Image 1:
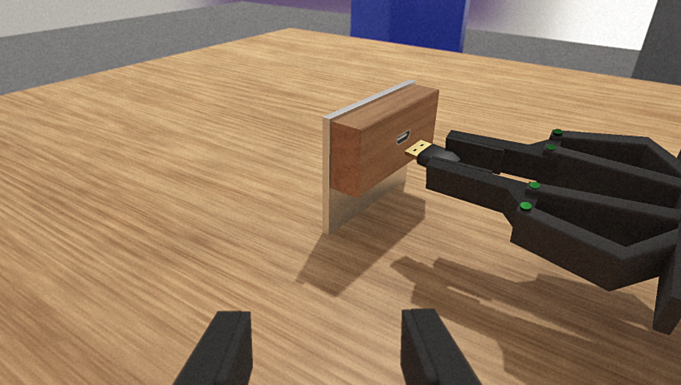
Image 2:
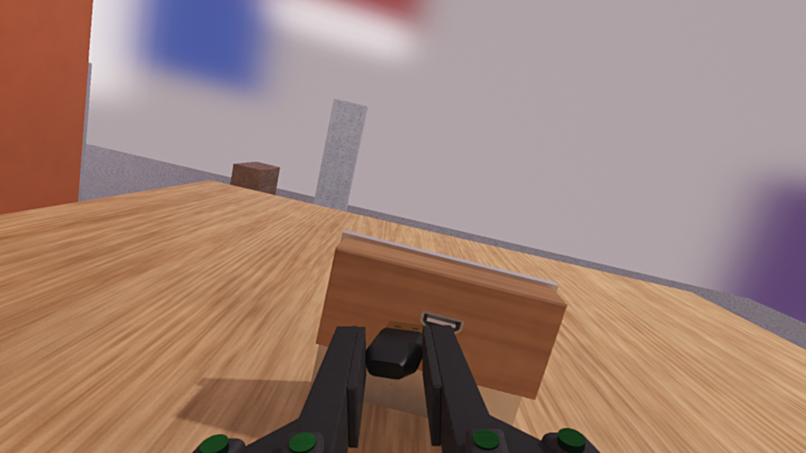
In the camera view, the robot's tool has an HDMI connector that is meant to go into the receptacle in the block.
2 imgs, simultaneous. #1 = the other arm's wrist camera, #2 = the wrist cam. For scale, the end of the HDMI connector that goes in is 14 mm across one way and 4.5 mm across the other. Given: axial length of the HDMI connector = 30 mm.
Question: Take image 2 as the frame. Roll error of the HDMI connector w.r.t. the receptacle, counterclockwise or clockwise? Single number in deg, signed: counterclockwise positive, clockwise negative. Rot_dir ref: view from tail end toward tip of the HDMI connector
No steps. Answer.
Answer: 12

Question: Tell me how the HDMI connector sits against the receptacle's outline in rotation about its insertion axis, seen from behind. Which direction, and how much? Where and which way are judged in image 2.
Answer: Counterclockwise, 12 degrees

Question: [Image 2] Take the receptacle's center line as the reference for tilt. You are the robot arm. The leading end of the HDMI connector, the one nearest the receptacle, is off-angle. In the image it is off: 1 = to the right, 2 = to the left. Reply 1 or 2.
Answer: 1

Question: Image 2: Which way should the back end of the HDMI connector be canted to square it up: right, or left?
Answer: It should be canted right.

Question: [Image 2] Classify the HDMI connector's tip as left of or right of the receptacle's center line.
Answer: Left

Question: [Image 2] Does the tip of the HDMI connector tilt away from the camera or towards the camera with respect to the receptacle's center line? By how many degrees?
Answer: Away, 2°

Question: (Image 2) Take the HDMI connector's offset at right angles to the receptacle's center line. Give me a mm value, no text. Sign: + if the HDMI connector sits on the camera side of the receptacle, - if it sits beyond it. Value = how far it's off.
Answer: 3
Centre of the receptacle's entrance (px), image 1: [403, 137]
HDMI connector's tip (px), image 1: [412, 148]
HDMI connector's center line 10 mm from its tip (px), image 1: [426, 154]
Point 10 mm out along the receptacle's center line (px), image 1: [417, 141]
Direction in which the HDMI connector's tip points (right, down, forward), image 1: [-0.67, -0.38, 0.63]
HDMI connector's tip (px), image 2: [409, 329]
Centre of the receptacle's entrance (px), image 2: [441, 323]
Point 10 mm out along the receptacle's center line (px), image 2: [441, 335]
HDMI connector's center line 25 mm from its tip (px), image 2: [389, 362]
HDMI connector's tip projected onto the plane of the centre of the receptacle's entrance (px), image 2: [411, 314]
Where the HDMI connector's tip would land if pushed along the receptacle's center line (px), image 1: [392, 142]
